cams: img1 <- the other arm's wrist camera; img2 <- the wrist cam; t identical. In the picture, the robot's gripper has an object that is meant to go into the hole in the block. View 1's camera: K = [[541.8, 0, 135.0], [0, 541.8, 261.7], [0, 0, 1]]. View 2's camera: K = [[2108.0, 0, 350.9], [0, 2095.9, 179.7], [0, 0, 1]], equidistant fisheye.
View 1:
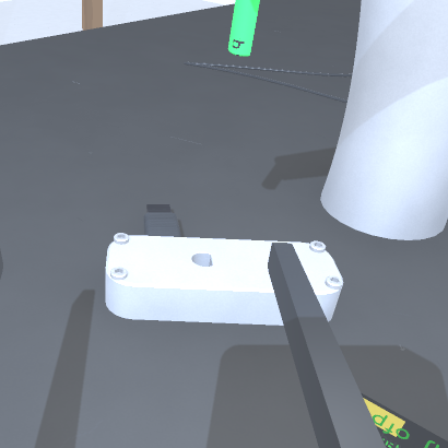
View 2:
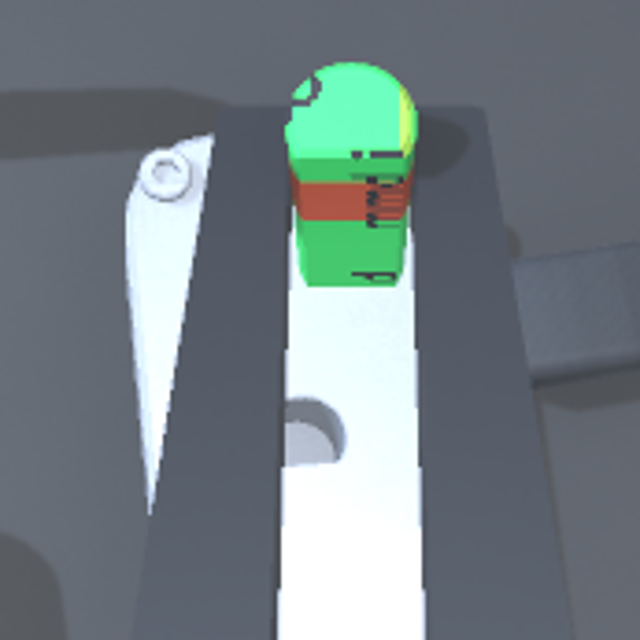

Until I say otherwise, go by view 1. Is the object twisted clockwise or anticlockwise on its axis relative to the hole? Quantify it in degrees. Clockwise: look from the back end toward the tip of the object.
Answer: Clockwise, 7 deg
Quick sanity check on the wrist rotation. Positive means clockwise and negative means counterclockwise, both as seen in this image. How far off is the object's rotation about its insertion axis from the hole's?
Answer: 7°
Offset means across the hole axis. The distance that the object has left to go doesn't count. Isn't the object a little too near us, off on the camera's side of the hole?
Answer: Yes
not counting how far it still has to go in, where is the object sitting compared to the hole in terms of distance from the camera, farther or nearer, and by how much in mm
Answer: nearer, 2 mm
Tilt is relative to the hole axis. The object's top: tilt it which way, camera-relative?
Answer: Away from the camera.
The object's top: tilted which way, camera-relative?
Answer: Toward the camera.
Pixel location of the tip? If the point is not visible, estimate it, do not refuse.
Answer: [241, 51]
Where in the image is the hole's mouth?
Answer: [204, 259]
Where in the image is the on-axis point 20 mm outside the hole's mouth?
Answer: [209, 216]
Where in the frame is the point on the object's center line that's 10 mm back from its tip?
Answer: [247, 18]
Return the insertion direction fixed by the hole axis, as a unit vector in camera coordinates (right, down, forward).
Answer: [-0.04, 0.81, 0.58]
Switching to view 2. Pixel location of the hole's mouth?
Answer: [304, 437]
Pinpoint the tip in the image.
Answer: [351, 259]
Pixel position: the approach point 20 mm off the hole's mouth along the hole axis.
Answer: [318, 400]
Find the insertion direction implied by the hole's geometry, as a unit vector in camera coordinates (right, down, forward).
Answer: [-0.10, 0.33, 0.94]
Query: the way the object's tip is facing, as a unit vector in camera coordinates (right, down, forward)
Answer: [0.00, 0.31, 0.95]
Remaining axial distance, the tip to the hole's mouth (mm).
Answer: 82 mm
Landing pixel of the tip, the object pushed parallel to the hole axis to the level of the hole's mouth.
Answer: [283, 459]
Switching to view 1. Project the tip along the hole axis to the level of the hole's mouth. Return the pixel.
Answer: [210, 263]
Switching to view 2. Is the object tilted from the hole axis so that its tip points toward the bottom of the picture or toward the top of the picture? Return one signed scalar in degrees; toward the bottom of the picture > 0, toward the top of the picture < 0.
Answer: -1
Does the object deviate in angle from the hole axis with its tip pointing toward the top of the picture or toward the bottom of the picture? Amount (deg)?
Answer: Up, 1 deg
